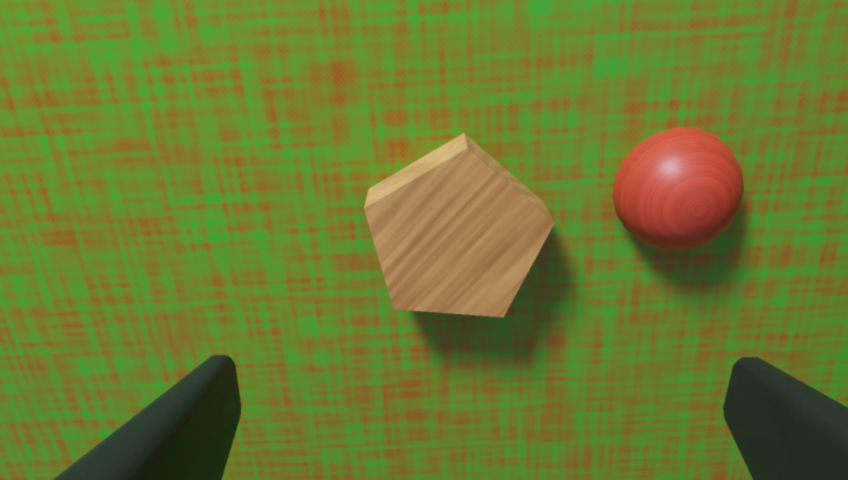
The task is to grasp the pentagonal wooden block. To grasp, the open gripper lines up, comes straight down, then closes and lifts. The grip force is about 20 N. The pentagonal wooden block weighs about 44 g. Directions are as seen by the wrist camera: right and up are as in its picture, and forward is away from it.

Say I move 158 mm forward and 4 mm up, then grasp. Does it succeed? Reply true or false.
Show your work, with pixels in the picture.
Open fingertips: [348, 289] and [549, 290]
Their height above the table: 4 mm
Way in: clear.
The fingers overlap it by 18 mm from their tips.
Width at the pads: 50 mm
Once gripped, the pads press on it about 20° from head-on.
Weight: about 44 g
Center of mass: [455, 232], 28 mm horizontally from the middle of where it's gripped
The pads can hold that.
Answer: true

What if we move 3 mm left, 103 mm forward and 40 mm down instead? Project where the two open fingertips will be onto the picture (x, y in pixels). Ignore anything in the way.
[319, 434] and [572, 435]

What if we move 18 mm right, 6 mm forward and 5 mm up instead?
[346, 352] and [810, 353]
